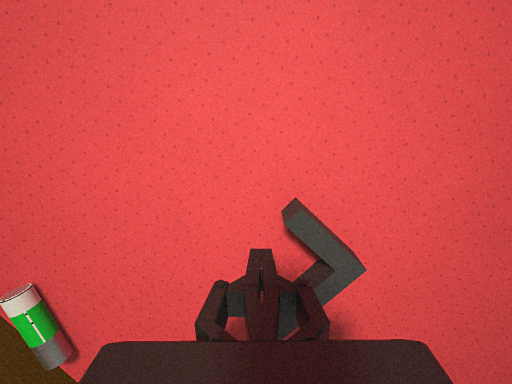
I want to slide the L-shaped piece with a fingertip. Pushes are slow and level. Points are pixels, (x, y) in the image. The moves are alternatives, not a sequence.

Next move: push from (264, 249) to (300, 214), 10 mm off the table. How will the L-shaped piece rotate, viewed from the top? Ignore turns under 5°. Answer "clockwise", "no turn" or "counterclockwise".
clockwise

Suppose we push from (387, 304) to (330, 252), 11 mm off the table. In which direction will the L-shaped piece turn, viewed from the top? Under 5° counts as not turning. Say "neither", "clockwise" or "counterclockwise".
counterclockwise

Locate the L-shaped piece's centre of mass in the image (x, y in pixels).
(310, 271)
